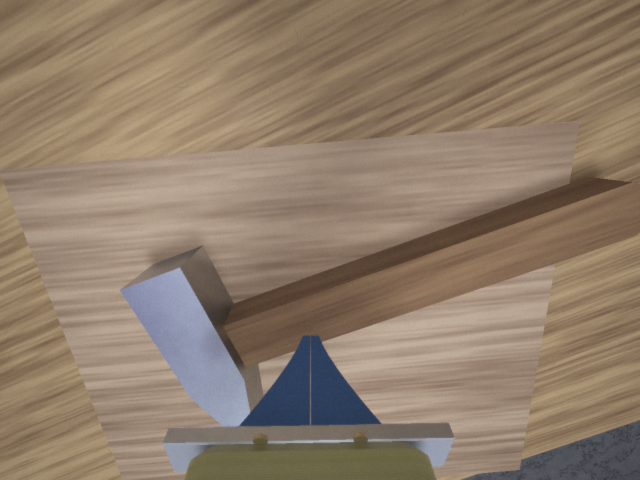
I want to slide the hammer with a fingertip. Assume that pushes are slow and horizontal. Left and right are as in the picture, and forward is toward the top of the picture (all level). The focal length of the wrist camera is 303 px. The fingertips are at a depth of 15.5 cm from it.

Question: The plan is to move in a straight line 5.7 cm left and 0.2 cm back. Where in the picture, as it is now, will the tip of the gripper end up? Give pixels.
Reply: [199, 345]

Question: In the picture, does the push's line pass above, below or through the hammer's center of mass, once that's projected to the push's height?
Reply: Through it

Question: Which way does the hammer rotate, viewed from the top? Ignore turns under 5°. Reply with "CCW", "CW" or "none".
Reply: none

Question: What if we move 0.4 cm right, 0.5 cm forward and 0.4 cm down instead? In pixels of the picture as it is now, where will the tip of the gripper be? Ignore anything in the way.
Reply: [318, 326]

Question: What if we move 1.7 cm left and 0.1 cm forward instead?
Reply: [276, 338]

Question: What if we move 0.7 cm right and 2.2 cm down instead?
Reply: [322, 315]
